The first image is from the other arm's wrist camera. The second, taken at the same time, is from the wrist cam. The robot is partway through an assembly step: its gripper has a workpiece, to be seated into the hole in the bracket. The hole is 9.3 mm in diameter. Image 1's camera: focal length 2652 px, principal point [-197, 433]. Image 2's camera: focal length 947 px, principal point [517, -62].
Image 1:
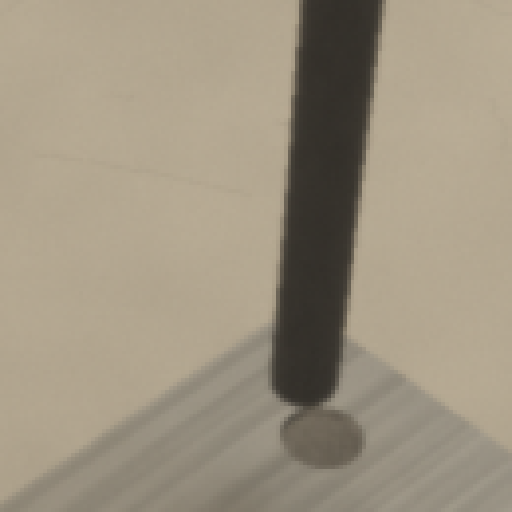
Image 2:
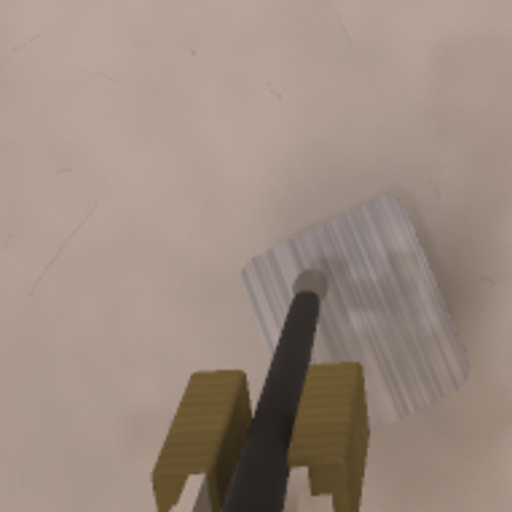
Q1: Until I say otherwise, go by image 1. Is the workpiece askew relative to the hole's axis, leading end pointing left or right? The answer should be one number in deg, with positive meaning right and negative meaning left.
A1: 2
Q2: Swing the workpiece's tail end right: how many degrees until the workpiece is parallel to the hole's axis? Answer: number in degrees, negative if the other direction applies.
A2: 2
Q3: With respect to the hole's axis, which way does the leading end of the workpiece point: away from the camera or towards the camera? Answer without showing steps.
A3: Away
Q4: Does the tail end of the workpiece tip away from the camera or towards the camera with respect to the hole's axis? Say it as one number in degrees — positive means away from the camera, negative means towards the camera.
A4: -8
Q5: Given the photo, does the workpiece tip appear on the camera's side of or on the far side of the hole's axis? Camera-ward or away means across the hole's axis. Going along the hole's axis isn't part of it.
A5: Camera's side
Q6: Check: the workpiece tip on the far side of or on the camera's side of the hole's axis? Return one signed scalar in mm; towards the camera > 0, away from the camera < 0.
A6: 2.1
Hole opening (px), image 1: [322, 437]
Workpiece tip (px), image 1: [304, 379]
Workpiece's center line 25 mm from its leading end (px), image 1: [319, 229]
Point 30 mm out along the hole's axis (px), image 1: [355, 237]
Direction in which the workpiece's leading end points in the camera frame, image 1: [0.09, 0.57, 0.81]
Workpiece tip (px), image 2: [305, 305]
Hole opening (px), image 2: [310, 287]
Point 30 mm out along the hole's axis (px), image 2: [291, 297]
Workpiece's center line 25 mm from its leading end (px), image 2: [300, 326]
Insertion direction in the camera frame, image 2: [-0.06, 0.27, 0.96]
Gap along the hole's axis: 10.7 mm
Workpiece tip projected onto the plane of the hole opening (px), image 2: [312, 301]
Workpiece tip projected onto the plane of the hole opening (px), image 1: [293, 447]
